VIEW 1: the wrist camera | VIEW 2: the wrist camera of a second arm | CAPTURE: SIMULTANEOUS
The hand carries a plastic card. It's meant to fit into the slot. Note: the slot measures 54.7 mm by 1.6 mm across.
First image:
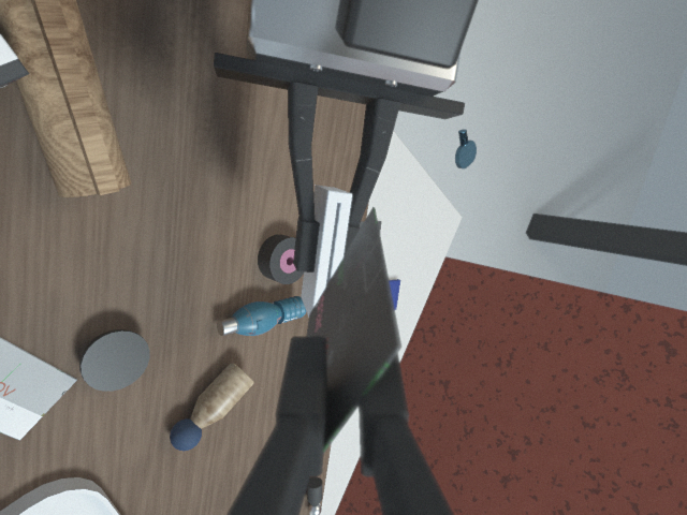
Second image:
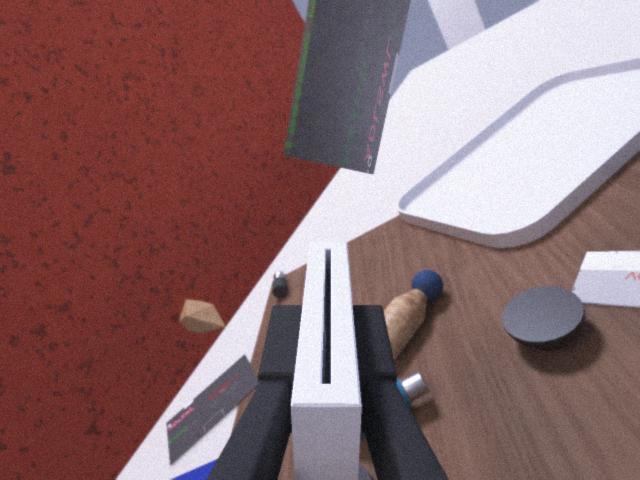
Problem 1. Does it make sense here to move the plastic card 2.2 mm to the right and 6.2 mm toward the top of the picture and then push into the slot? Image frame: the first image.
Not yet. That move goes the wrong way. Tilt the plastic card's tail end 13° to the right and 11° toward the top of the picture, pivoting on its leading end. Turn it 19° anticlockwise, as seen from its tail end. Shift the plastic card 2.2 mm to the right and 6.2 mm toward the bottom of the picture. Then push it straight in.
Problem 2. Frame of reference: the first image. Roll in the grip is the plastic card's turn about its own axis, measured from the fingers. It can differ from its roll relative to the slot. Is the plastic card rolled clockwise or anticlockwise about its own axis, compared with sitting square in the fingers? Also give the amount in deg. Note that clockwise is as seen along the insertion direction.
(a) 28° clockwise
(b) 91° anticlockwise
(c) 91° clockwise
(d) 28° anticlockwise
a
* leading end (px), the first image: (340, 264)
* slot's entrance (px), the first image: (331, 260)
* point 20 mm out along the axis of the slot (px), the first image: (339, 270)
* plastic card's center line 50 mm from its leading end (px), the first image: (337, 338)
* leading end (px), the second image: (344, 168)
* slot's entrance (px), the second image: (327, 297)
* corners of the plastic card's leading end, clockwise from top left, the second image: (287, 156), (294, 158), (372, 174), (369, 173)
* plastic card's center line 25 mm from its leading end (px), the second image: (372, 24)
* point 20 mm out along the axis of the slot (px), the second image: (327, 217)
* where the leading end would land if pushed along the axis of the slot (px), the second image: (341, 311)
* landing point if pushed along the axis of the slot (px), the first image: (326, 247)
